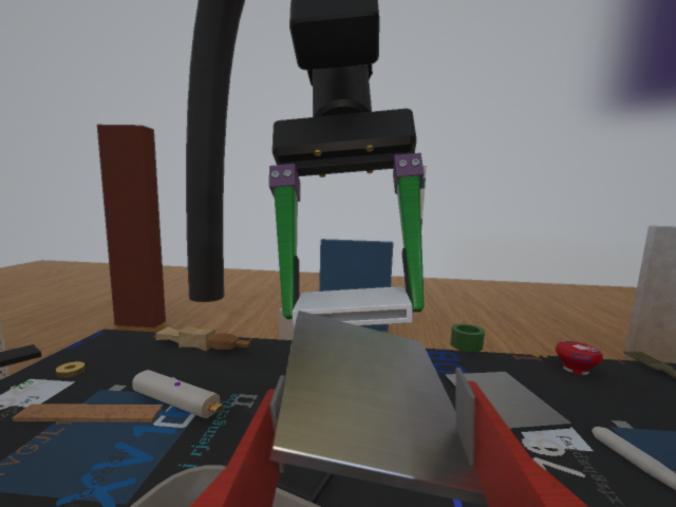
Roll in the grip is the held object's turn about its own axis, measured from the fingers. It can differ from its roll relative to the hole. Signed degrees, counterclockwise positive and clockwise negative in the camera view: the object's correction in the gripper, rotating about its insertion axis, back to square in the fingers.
21°
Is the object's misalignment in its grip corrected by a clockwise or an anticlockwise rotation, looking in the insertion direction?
Anticlockwise
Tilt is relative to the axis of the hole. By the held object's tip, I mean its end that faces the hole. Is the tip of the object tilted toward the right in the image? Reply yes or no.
no
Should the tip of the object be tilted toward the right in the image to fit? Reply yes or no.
yes
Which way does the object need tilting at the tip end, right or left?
Right
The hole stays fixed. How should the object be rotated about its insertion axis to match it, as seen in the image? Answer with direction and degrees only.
counterclockwise 21 degrees
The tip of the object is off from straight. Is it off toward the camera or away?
toward
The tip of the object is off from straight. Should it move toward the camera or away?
away
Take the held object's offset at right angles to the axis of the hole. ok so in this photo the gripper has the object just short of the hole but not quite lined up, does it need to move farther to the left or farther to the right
farther to the left
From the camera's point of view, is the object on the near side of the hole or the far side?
The near side.
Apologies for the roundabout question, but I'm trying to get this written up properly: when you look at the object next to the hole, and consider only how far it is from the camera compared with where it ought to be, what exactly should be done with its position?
Move it farther from the camera
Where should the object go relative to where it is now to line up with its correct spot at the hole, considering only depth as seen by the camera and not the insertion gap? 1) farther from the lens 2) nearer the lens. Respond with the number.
1
